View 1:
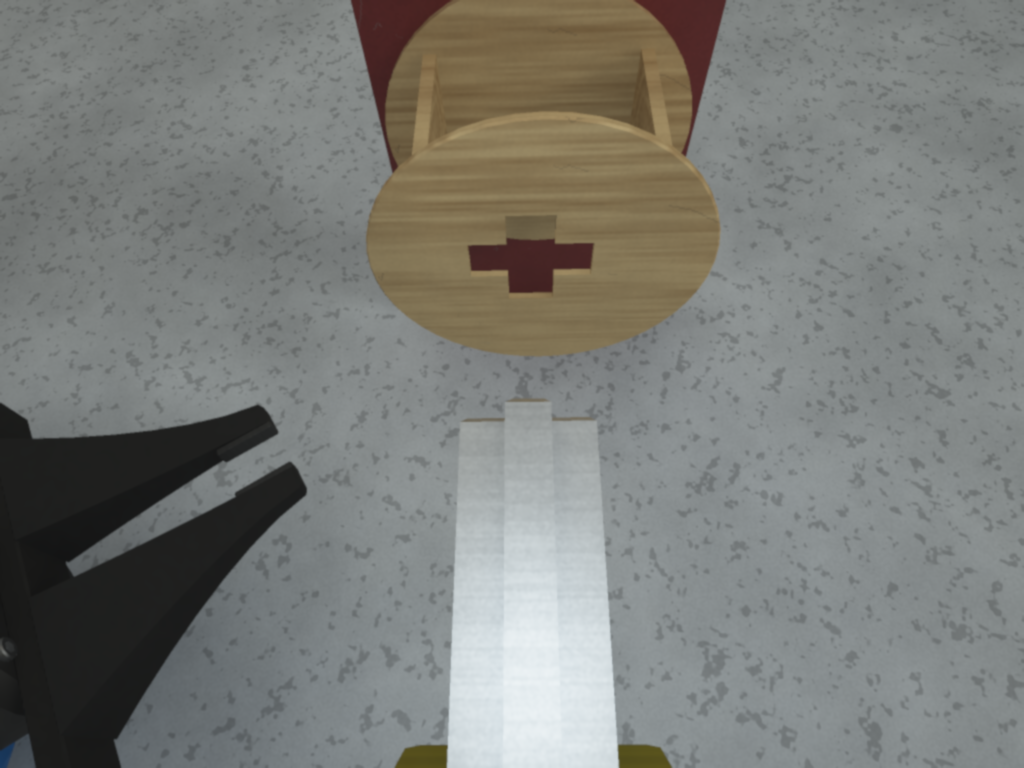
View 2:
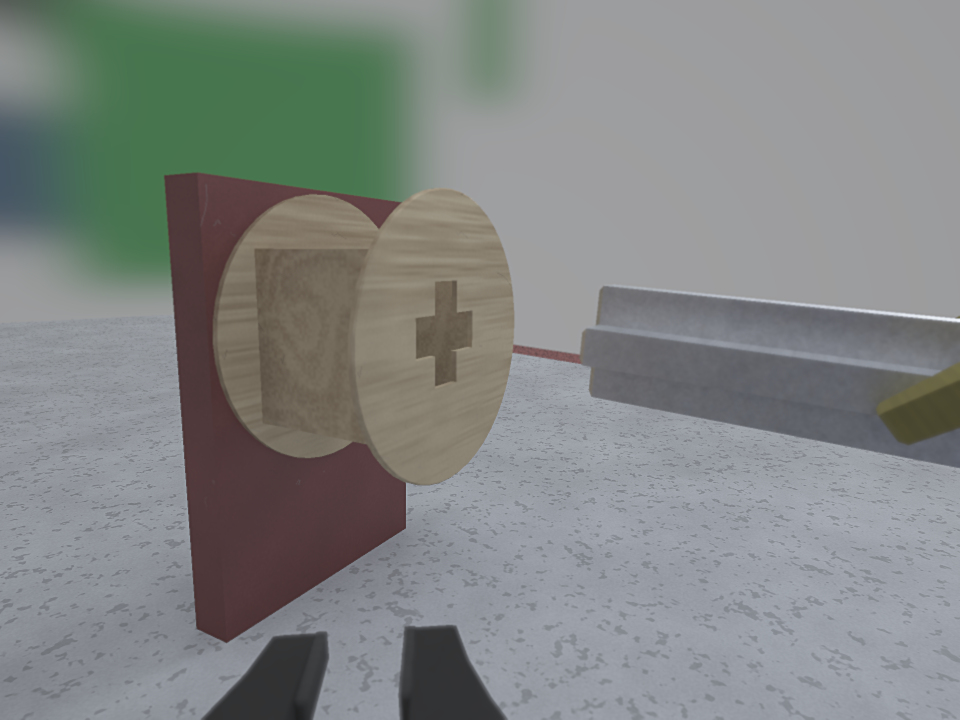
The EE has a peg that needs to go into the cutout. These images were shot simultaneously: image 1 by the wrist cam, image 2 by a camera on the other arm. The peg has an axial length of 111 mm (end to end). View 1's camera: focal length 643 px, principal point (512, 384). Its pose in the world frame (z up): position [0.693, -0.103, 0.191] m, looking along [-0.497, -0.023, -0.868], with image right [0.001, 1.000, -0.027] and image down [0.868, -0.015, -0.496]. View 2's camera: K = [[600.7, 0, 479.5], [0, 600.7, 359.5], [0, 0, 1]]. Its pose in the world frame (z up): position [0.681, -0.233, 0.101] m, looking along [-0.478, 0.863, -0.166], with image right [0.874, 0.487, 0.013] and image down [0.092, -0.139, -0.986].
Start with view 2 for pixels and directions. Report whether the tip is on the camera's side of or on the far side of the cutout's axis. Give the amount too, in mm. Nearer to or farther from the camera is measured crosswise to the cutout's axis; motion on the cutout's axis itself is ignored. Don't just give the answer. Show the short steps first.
View 2: tip at (597, 339), cutout at (446, 333)
View 1: tip at (528, 423), cutout at (530, 260)
Let g be the gap along the axis, d the offset away from view 2's camera, and s the offset downward in view 2
s ≈ -1.6 mm
In view 2 it looks 34.1 mm out along the axis: 0.85 g + 0.53 d = 34.1
In view 1 it looks -1.1 mm across the axis (right is positive): 0.99 d - 0.15 s = -1.1
Solving: g = 41.0 mm, d = -1.4 mm
Answer: camera's side, 1.4 mm
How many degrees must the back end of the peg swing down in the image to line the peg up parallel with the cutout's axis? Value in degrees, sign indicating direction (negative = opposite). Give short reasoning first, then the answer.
Tip at (597, 339)
50 mm back along its center line: (855, 377)
If it were straight, that would be at (858, 360)
The difference has a component of 17.5 px down in the image
At about 5.39 px/mm, that's 17.5 / 5.39 = 3.2 mm
Its back end leans asin(3.2 / 50) = 4° that way, so its tip points up in the image
Answer: -4
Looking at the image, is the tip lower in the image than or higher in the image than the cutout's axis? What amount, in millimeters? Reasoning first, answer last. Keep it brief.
Tip at (597, 339), cutout at (446, 333)
Gap along the axis ≈ 41.0 mm
Pushed straight in, it lands at (443, 327)
Its miss has a component of 6.1 px up in the image
Scale that way ≈ 3.87 px/mm
Offset = 6.1 / 3.87 = 1.6 mm
Answer: higher, 1.6 mm
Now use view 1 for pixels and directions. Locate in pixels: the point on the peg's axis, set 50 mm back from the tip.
(532, 725)
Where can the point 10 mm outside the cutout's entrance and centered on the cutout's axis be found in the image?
(531, 296)
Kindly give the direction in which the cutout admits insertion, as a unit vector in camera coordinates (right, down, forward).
[0.00, -0.87, 0.50]
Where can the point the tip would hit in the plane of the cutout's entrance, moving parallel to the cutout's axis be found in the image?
(525, 255)
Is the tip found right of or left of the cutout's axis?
left
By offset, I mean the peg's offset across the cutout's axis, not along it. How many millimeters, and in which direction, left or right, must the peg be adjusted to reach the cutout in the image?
1.1 mm, right
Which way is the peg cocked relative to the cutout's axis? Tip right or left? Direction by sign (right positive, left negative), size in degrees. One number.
0
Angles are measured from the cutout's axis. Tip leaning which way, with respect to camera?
Toward the camera.
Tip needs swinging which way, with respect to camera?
Away from the camera.
